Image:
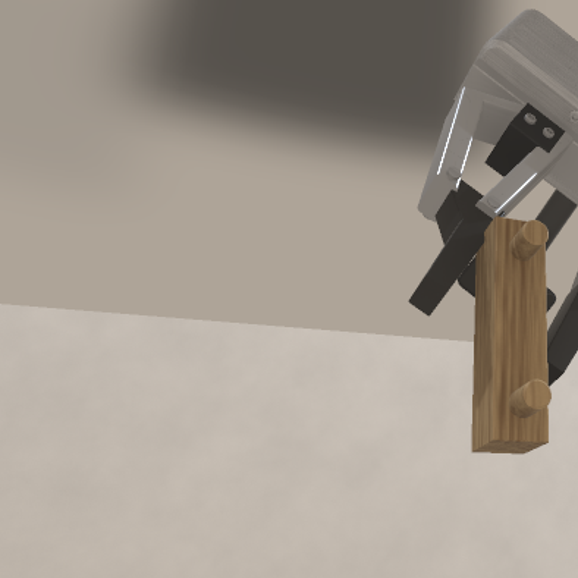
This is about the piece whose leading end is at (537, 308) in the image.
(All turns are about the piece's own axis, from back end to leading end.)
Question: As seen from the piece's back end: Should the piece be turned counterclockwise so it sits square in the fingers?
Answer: yes

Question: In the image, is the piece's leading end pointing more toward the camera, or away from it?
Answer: toward
